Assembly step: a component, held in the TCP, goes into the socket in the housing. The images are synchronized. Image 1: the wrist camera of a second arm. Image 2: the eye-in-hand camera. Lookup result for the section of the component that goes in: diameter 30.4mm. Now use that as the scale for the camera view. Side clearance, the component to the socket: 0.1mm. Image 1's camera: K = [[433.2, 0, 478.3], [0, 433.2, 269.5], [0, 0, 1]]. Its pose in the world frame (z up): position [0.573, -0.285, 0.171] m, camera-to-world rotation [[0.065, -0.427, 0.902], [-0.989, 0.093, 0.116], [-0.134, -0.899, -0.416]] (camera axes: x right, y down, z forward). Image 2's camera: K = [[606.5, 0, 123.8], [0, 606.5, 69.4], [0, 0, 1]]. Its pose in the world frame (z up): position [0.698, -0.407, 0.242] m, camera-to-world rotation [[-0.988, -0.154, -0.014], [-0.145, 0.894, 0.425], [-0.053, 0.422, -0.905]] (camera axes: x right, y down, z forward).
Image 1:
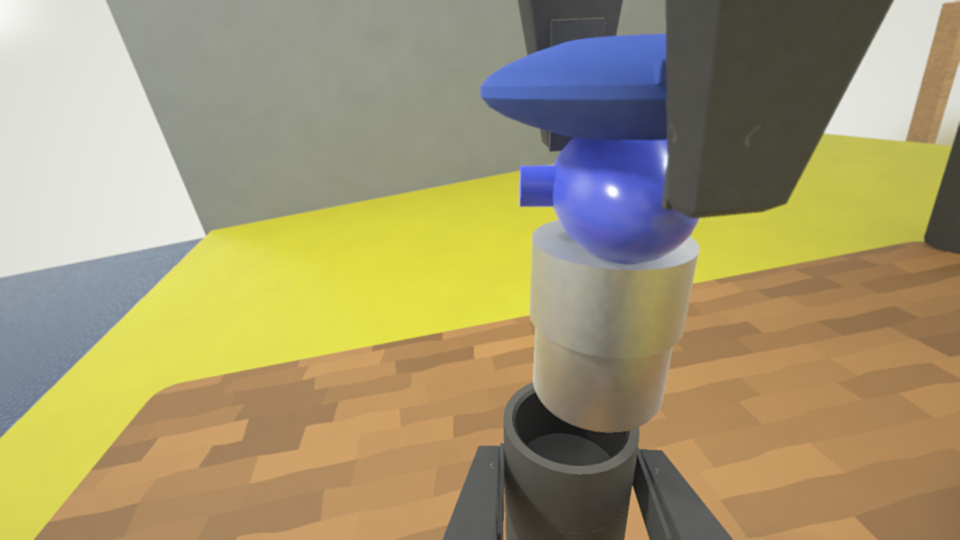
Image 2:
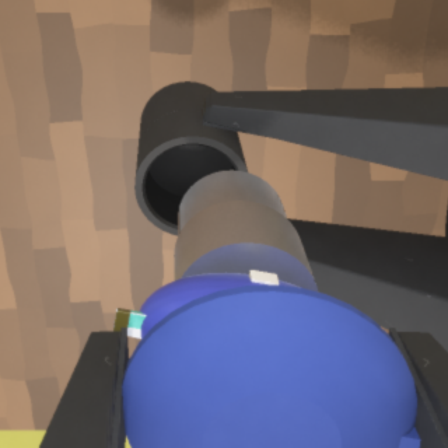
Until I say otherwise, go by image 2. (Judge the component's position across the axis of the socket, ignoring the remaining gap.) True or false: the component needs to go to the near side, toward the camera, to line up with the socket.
False
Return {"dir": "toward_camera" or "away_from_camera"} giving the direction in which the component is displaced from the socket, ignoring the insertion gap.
{"dir": "toward_camera"}
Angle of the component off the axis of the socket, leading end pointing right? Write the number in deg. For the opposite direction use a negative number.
0
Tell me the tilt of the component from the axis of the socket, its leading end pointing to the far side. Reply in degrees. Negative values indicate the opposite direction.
1
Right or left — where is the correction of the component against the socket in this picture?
Left
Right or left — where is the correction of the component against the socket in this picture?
Left
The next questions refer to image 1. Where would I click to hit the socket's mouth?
(569, 419)
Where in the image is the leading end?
(595, 388)
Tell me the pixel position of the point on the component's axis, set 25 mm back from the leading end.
(605, 297)
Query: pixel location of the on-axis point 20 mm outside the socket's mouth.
(572, 360)
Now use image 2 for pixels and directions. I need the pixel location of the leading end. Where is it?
(230, 214)
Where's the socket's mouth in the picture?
(192, 188)
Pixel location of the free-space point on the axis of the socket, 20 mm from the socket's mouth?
(195, 224)
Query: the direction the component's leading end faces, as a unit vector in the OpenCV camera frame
[0.07, -0.31, 0.95]
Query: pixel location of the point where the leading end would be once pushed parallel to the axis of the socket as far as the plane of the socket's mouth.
(224, 182)
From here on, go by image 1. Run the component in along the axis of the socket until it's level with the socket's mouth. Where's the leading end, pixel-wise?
(590, 445)
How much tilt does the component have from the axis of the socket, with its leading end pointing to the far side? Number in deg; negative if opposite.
-1
